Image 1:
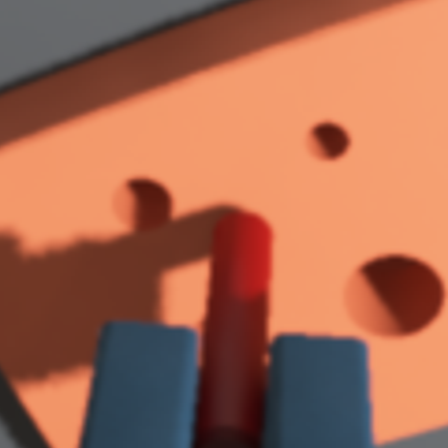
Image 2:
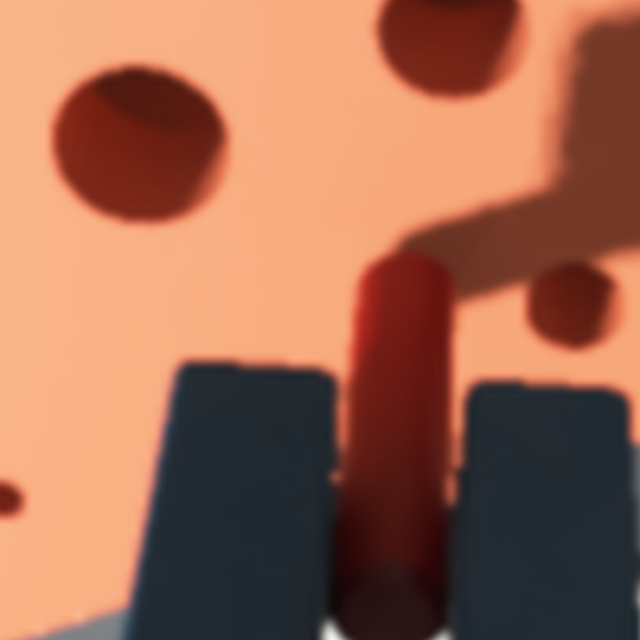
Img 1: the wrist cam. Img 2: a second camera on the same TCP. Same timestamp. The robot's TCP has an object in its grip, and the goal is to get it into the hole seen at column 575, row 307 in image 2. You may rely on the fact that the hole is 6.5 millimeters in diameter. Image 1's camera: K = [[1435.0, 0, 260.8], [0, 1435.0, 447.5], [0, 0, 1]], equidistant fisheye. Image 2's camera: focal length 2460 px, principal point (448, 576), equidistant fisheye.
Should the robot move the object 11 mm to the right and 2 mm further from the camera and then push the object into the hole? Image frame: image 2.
Yes. It's already straight, so go ahead.
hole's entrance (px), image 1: (142, 204)
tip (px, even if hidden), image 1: (243, 231)
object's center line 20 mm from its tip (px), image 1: (234, 354)
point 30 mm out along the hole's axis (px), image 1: (110, 383)
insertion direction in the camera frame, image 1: [0.03, -0.66, 0.75]
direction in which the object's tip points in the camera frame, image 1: [0.03, -0.68, 0.73]
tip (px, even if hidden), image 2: (406, 289)
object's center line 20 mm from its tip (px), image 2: (396, 466)
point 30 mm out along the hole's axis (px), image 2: (588, 604)
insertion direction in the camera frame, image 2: [0.02, -0.61, 0.79]
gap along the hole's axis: 2 mm
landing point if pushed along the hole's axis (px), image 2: (407, 275)
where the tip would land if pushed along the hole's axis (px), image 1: (244, 223)
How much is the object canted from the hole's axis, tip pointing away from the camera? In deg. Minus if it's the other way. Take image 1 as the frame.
-2
